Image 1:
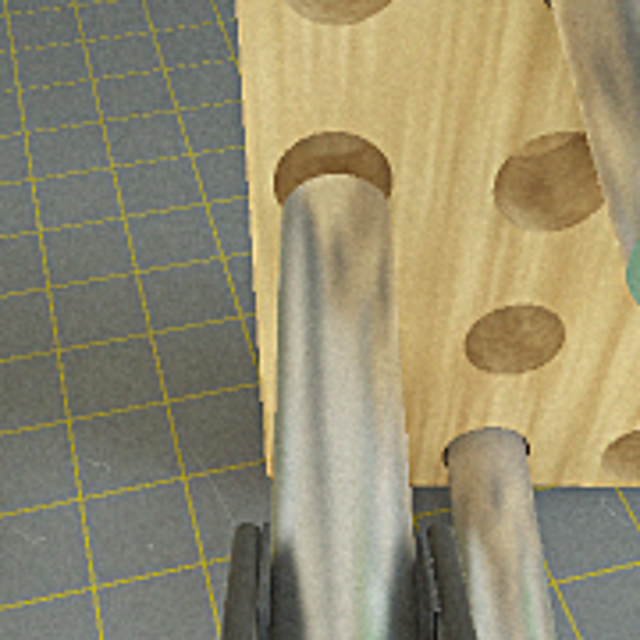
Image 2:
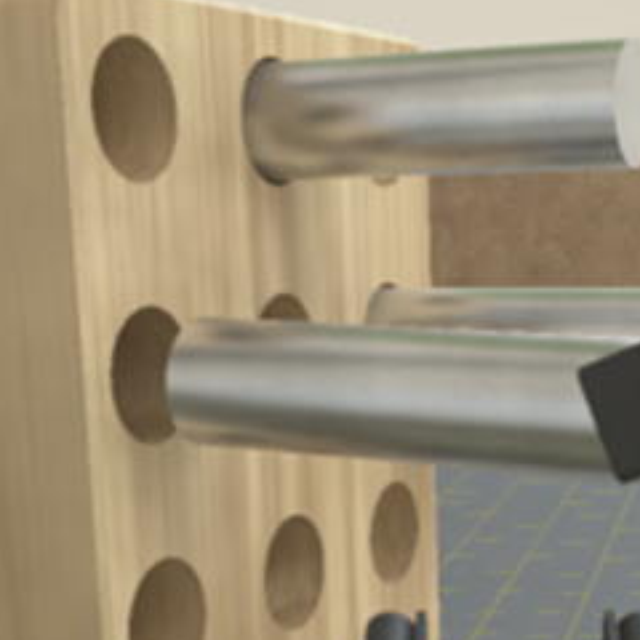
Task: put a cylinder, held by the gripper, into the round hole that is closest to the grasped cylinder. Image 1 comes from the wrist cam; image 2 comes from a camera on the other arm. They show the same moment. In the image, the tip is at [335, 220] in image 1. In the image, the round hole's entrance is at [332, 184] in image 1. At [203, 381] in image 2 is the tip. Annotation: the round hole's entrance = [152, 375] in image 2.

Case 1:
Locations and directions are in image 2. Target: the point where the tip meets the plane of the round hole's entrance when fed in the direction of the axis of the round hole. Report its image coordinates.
[154, 380]

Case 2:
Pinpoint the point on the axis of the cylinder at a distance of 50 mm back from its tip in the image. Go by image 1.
[338, 383]

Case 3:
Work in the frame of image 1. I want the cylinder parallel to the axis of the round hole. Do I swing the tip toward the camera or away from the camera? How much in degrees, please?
away, 2.0°

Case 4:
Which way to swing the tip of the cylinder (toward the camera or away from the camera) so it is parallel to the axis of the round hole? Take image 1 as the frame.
away

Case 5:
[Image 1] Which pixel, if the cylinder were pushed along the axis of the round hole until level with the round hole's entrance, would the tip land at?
[334, 187]

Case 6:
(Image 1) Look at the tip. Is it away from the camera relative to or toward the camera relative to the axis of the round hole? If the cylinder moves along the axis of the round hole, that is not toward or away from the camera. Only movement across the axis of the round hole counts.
away

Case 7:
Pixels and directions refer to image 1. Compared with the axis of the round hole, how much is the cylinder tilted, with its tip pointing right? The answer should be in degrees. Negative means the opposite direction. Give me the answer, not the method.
0.0

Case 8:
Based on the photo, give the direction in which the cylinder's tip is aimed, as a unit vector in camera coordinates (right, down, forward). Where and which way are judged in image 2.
[-0.91, -0.11, 0.41]

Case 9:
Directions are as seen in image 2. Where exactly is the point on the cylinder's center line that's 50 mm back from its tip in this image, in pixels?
[419, 396]

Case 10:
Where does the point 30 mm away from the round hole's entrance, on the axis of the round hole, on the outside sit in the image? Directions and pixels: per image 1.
[334, 268]

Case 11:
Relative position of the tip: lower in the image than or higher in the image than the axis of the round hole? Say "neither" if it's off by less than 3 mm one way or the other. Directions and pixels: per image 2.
neither
